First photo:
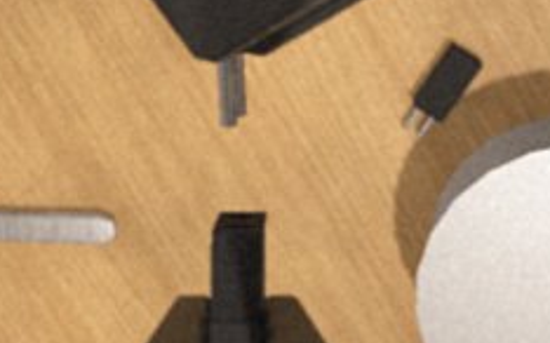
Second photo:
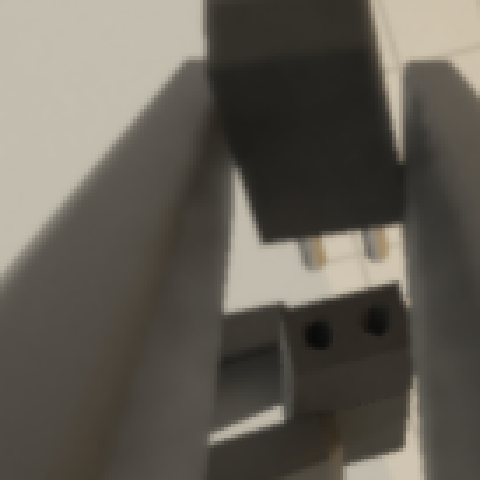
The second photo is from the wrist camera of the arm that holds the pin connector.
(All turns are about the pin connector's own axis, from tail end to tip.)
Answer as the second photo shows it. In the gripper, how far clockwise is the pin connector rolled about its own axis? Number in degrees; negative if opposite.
-5

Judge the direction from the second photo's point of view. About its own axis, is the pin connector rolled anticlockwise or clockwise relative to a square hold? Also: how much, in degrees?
Anticlockwise, 5°
